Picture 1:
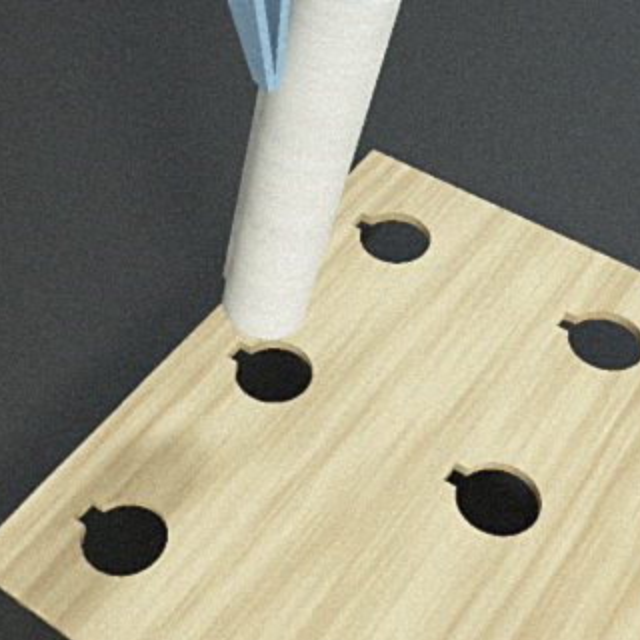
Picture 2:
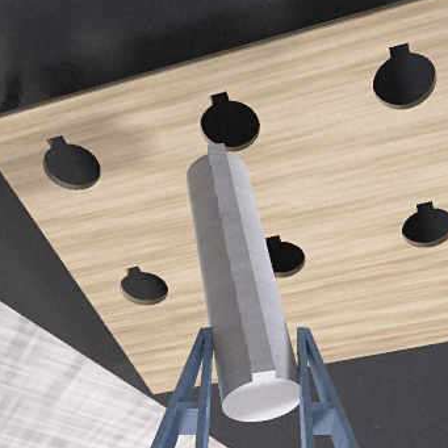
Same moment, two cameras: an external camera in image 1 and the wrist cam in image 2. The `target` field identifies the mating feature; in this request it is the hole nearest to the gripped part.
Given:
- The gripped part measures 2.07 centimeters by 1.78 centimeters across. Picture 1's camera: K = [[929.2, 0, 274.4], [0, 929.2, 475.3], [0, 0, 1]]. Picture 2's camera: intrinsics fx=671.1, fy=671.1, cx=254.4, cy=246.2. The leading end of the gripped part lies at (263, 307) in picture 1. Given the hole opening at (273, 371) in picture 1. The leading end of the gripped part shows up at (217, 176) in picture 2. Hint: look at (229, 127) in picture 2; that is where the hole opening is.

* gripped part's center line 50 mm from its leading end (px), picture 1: (314, 104)
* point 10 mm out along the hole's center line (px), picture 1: (273, 344)
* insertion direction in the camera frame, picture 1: [0.01, 0.53, 0.85]
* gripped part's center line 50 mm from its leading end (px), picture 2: (245, 315)
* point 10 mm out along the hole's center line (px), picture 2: (229, 145)
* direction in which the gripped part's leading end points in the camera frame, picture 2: [-0.17, -0.73, 0.66]
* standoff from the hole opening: 25 mm
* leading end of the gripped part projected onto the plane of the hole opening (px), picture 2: (220, 128)
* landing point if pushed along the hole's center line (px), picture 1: (265, 379)
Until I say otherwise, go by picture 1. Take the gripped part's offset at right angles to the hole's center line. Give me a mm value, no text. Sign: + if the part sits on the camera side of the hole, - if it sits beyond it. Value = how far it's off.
2
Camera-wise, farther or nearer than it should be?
Nearer
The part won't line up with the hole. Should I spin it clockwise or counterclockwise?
Spin it 16.6° counterclockwise.
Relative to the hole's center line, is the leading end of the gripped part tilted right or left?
left
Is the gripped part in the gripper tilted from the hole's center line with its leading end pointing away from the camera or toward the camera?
toward
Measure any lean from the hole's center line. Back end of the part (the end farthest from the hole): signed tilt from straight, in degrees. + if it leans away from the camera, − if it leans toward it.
1.9°
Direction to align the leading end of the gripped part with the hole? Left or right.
right
